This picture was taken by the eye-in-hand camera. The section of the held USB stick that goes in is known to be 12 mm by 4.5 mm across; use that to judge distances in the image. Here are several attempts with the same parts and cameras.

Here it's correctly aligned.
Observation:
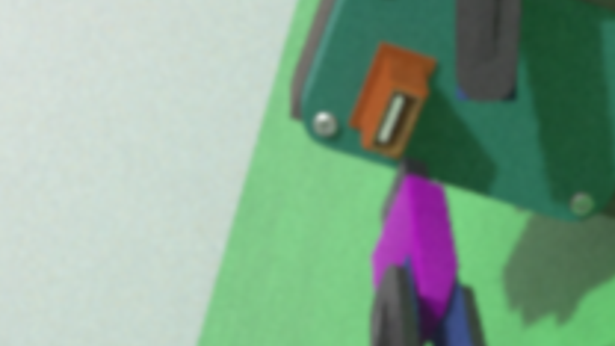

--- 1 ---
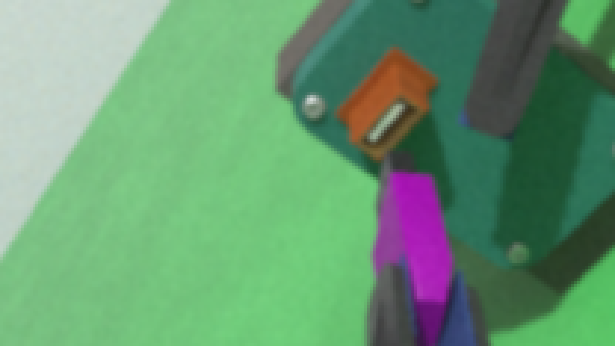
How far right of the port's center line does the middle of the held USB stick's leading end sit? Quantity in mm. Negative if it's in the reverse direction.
0

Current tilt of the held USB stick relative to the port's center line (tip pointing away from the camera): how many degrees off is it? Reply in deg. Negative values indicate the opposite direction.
-3

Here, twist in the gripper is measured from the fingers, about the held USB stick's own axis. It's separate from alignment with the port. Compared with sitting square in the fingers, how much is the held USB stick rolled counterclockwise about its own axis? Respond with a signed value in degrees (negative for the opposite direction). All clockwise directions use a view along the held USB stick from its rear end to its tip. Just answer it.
9

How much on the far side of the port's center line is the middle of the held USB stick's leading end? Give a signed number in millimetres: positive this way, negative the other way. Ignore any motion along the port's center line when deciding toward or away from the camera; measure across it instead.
-4

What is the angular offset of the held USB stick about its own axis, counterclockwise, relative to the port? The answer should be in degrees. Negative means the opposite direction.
28

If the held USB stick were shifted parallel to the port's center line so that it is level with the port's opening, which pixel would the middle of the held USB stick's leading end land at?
[384, 106]

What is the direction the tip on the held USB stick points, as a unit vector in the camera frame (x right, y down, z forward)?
[-0.04, -0.56, 0.83]

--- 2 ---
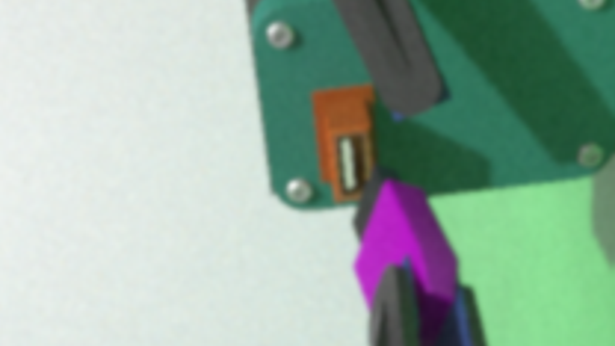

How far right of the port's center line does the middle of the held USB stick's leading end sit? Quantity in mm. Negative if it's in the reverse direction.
2

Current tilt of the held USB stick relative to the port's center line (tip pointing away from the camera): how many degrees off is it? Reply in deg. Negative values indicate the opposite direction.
0

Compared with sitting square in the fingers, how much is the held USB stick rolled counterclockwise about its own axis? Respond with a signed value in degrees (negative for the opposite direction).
0

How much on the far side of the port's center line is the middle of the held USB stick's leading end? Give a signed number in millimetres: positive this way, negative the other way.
1

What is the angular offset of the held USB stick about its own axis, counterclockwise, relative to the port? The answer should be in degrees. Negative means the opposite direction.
-25

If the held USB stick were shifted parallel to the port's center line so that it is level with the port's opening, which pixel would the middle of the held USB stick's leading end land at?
[366, 166]

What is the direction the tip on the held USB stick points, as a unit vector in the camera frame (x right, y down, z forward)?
[-0.13, -0.48, 0.87]

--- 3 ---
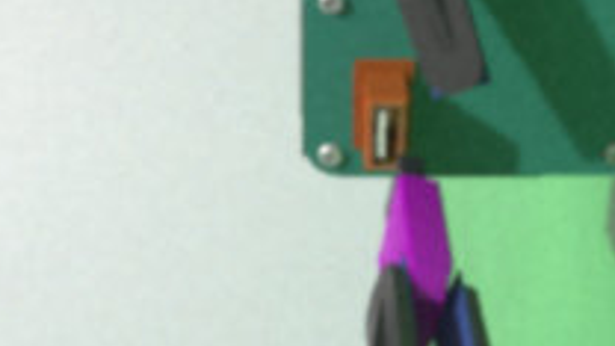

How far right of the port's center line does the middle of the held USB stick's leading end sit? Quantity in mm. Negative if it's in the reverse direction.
2

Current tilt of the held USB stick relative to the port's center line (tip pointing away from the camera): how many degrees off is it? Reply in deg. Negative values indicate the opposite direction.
-1

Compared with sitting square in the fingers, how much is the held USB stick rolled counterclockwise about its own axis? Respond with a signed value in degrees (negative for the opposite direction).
8

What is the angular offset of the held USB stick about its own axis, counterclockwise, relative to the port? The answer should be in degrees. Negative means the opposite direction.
-11

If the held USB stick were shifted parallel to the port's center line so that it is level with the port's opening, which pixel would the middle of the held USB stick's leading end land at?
[397, 135]

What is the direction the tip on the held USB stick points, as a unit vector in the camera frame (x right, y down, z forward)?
[0.02, -0.53, 0.85]
